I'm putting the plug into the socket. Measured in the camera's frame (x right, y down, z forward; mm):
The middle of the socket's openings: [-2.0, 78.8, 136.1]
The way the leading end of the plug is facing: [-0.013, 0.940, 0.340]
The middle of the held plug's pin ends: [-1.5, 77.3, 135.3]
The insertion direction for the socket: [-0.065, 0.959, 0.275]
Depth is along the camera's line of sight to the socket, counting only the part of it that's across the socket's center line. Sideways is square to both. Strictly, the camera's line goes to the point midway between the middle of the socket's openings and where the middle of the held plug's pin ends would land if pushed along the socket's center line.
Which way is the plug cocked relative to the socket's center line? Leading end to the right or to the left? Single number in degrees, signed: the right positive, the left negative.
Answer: +3
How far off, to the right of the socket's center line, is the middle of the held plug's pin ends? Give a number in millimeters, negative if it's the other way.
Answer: +0.4
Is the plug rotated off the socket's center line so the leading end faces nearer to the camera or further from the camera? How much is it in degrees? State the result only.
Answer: 4 degrees further
